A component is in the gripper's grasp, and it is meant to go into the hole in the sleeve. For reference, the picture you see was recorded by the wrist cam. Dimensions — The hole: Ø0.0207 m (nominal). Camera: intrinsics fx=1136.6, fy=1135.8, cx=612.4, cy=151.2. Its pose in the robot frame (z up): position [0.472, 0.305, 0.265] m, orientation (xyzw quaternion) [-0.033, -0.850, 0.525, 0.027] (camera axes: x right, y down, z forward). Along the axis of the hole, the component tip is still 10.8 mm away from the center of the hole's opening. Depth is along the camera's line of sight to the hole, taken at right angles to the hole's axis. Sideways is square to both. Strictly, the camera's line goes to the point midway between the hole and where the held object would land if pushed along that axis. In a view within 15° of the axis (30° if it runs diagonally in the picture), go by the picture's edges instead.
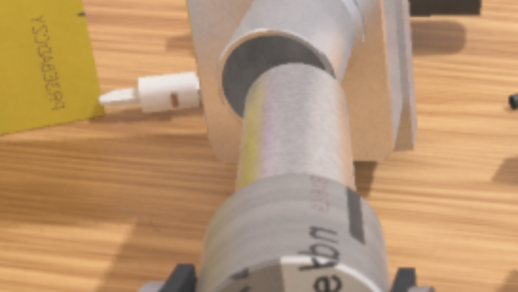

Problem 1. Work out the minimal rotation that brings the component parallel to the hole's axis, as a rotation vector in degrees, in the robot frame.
[-1, 0, -9]
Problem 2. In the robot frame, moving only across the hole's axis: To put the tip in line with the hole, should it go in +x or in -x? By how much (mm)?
+x, 5.6 mm
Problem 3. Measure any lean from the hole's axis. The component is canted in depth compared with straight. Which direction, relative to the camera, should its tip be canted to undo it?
Toward the camera
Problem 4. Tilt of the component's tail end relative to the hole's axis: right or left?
Right
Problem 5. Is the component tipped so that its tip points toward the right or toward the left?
Its tip points toward the left.
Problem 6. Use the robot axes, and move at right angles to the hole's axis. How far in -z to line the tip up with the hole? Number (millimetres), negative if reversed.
-0.7
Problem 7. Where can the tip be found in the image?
(296, 109)
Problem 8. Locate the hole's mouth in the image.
(276, 84)
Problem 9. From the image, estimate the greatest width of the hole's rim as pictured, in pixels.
110 px
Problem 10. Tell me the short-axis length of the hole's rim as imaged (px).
95 px
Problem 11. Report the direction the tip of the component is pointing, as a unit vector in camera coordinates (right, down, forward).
[-0.24, -0.42, 0.87]
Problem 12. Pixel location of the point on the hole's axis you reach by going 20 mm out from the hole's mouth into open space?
(256, 128)
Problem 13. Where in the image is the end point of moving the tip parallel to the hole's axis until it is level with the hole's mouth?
(305, 87)
